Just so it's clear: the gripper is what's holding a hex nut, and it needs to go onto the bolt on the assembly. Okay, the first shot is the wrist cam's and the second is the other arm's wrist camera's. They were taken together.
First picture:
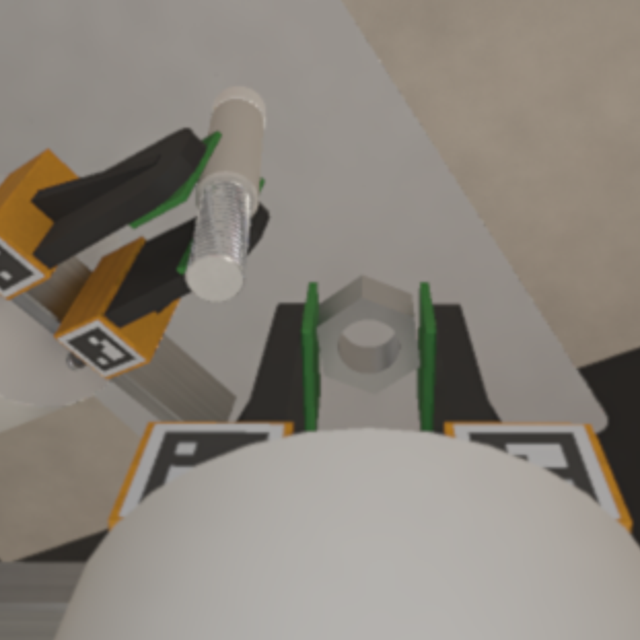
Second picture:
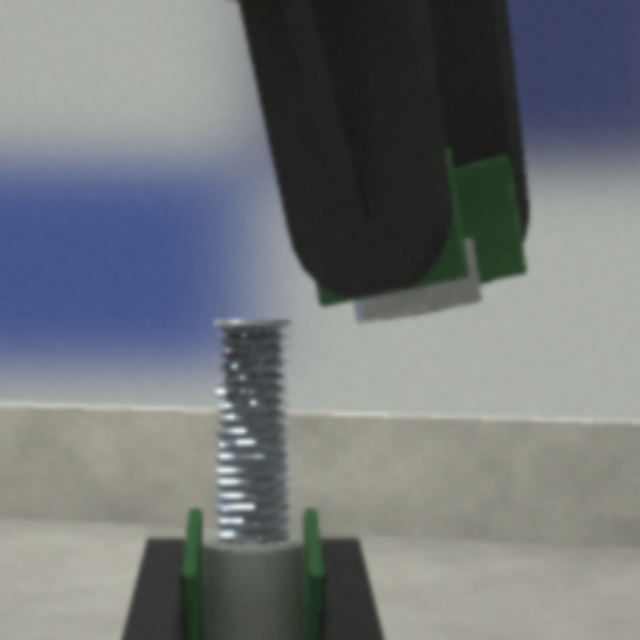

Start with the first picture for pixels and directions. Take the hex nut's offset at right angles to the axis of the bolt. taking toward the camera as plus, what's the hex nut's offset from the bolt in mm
-8.1 mm

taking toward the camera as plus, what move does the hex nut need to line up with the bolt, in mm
+8.1 mm

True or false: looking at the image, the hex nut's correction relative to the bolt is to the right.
False

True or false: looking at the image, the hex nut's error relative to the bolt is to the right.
True

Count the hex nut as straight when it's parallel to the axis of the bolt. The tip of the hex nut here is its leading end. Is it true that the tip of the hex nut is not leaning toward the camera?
Yes

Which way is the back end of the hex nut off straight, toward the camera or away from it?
Toward the camera, by 8°.

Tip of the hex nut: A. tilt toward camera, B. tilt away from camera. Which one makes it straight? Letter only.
A

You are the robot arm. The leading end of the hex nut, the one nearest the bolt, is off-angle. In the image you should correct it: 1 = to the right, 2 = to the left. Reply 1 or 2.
2

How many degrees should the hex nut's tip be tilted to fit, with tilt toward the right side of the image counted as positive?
-5°
